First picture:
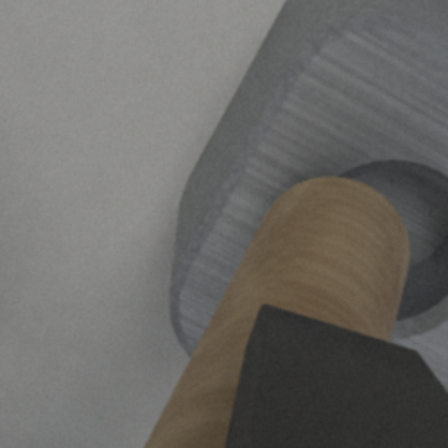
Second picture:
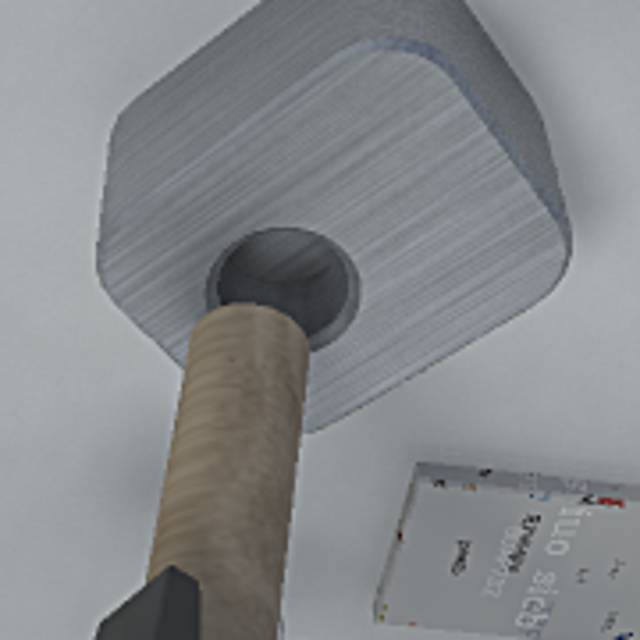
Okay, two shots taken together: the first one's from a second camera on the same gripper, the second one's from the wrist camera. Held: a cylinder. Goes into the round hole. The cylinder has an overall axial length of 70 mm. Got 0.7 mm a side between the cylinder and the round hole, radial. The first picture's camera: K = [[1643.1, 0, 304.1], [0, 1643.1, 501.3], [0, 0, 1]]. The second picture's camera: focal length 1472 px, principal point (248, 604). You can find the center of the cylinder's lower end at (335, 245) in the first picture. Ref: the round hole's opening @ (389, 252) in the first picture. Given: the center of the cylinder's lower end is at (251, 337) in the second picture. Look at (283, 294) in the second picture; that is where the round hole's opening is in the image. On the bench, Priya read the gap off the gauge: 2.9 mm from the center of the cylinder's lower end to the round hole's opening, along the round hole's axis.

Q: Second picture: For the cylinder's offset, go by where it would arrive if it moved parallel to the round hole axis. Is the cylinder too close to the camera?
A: No.

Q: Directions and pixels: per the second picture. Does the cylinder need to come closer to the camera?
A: Yes.

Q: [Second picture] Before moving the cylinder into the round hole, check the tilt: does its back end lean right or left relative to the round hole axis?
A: left

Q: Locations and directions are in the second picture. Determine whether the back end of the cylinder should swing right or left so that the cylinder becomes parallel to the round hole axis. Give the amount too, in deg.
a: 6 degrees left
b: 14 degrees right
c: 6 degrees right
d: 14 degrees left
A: c

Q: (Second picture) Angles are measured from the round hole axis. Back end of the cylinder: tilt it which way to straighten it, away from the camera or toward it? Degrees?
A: Toward the camera, 8°

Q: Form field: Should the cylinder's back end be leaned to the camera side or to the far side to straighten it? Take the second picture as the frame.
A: The back end should be leaned 8° to the camera side.

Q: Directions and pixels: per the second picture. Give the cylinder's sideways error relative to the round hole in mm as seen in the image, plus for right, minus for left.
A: -4.1 mm

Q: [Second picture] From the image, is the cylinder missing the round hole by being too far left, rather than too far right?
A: Yes
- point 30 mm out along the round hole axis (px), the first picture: (413, 379)
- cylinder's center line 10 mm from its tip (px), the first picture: (323, 278)
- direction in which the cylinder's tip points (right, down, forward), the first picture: [0.14, -0.46, 0.88]
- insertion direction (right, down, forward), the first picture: [-0.03, -0.51, 0.86]
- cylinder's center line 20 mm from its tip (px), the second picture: (234, 455)
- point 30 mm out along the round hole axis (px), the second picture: (287, 451)
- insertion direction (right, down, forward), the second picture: [0.00, -0.74, 0.68]
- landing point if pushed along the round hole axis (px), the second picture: (251, 324)
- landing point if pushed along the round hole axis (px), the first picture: (334, 235)

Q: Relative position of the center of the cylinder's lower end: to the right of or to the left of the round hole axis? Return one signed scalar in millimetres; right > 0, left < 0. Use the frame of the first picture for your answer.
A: -5.4

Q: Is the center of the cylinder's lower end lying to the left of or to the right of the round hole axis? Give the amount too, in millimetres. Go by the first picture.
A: left, 5.4 mm
